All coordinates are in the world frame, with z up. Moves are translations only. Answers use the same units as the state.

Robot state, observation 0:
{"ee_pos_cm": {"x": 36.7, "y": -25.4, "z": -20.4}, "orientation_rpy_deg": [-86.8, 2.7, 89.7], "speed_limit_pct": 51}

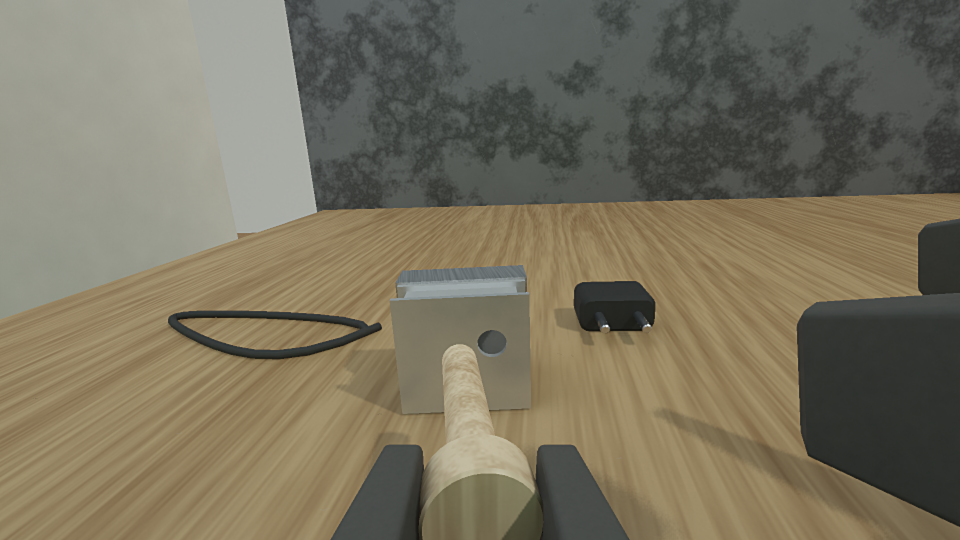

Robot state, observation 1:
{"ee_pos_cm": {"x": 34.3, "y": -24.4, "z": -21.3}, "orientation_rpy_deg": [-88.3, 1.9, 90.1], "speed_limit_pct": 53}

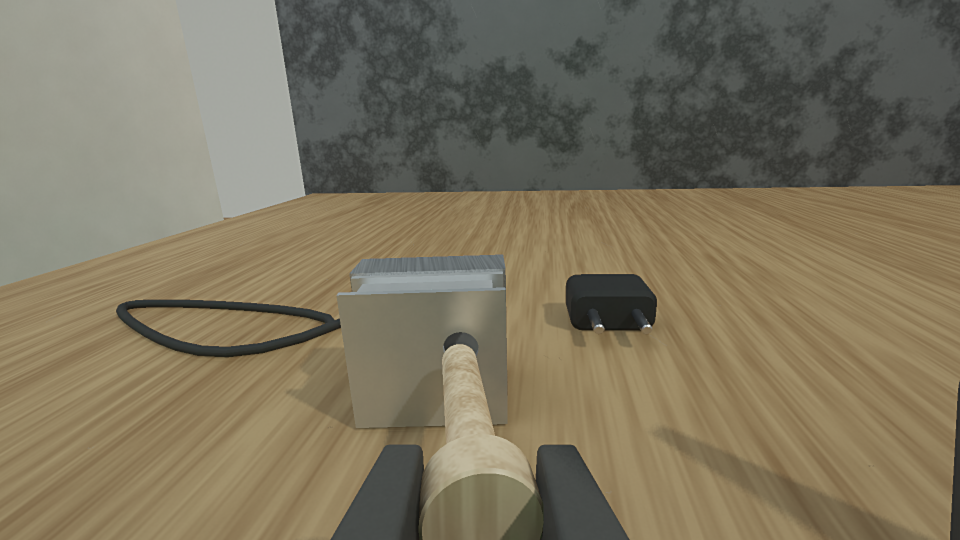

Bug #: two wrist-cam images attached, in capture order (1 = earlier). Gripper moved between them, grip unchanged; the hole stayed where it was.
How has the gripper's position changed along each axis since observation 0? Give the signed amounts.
{"x": -2.4, "y": 1.0, "z": -0.9}

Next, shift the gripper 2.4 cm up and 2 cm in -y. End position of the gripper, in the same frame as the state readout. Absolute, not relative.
{"x": 34.3, "y": -26.4, "z": -18.9}
